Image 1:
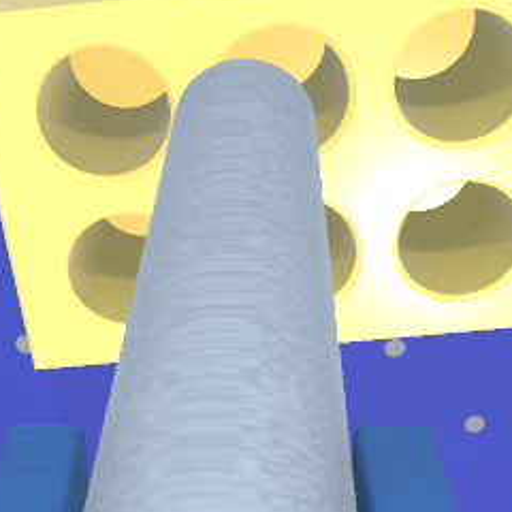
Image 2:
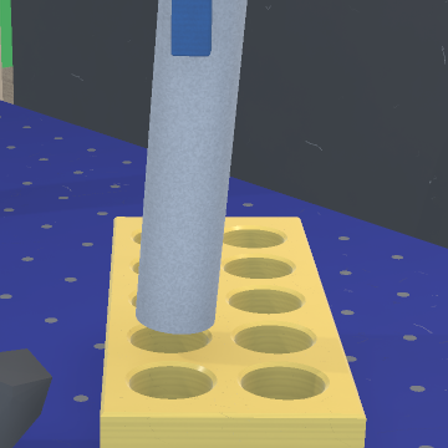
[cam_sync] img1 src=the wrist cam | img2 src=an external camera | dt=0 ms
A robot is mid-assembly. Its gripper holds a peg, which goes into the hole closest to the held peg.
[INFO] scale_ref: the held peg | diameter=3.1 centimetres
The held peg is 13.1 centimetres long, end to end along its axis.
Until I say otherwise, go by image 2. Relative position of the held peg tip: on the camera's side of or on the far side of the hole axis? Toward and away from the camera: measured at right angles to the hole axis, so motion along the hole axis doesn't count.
Camera's side

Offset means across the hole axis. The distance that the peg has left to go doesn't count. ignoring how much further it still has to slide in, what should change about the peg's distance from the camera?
make it farther

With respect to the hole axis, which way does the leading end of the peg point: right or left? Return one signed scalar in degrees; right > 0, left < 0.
-3.8

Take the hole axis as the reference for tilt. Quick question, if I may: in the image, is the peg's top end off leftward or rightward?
It is off 3.8° rightward.

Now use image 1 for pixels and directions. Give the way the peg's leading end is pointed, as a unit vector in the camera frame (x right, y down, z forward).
[0.05, -0.51, 0.86]

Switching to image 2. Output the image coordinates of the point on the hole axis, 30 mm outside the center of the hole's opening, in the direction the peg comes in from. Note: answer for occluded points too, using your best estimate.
[170, 265]

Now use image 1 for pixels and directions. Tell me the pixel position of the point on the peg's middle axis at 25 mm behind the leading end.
[241, 176]

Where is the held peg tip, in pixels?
[244, 126]

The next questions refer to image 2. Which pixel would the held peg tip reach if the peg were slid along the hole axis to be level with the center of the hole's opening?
[174, 345]

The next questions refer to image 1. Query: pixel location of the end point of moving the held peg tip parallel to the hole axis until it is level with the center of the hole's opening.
[243, 109]

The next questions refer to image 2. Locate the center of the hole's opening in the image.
[169, 336]

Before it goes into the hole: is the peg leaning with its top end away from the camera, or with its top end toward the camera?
toward

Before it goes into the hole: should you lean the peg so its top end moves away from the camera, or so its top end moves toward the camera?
away

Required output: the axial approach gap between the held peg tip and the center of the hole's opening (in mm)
12 mm

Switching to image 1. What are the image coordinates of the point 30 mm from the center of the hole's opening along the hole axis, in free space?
[290, 141]

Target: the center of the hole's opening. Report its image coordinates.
[281, 97]

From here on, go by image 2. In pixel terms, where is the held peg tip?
[175, 316]
